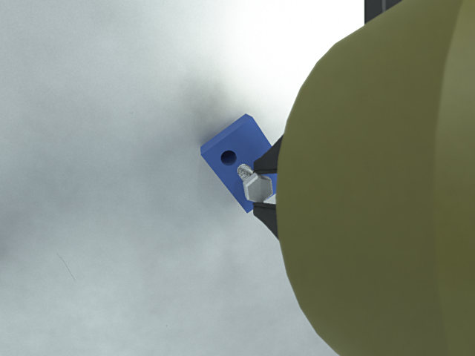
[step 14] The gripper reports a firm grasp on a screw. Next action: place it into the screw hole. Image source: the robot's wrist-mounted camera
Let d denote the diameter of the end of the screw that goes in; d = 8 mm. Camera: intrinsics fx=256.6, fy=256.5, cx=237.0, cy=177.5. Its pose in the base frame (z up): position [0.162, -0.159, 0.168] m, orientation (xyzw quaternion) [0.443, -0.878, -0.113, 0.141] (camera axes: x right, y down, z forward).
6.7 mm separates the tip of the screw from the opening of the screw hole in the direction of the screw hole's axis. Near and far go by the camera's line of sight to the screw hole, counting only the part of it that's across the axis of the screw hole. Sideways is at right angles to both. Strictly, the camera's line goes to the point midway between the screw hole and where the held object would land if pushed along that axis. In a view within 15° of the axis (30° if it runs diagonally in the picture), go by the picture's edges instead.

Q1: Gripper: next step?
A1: Tilt the screw's back end 3° to the left, pivoting on its tip. Move the screw 4 mm to the left and 9 mm nearer to the camera. Then guide it straight in.

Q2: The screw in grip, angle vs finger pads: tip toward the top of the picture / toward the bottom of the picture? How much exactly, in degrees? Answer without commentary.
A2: up, 19°

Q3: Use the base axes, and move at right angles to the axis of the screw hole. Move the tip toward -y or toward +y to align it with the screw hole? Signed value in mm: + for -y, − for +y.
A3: -3

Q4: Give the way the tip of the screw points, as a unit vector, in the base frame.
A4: [0.02, 0.05, -1.00]

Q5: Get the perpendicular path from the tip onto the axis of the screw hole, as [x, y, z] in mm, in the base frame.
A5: [9.2, 3.1, 0.0]

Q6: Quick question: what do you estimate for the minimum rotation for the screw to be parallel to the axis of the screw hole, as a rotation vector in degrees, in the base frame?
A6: [-3, 1, 0]

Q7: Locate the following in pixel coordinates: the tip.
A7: x=243, y=170

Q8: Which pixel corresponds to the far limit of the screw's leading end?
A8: x=246, y=175

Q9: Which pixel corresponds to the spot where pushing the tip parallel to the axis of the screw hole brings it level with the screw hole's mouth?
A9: x=241, y=167

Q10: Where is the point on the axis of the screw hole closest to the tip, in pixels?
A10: x=230, y=161

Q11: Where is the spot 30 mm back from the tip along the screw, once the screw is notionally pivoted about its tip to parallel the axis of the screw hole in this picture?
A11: x=254, y=189

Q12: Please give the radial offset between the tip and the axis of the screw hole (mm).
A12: 10 mm
